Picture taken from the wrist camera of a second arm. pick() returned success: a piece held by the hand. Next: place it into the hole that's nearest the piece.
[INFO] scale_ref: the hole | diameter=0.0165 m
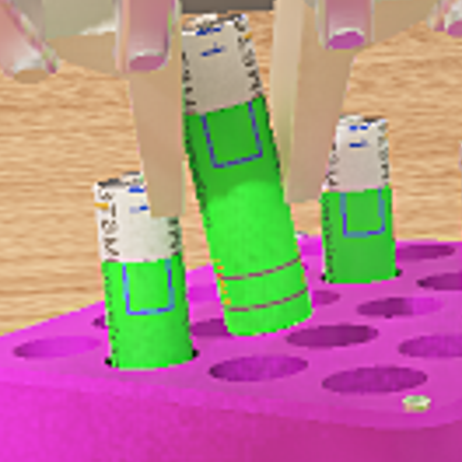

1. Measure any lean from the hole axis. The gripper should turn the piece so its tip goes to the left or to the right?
So the tip goes to the left.
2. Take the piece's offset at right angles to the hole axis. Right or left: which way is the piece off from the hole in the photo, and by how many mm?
Right, 2.8 mm
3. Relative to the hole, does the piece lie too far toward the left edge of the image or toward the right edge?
It lies too far toward the right edge.
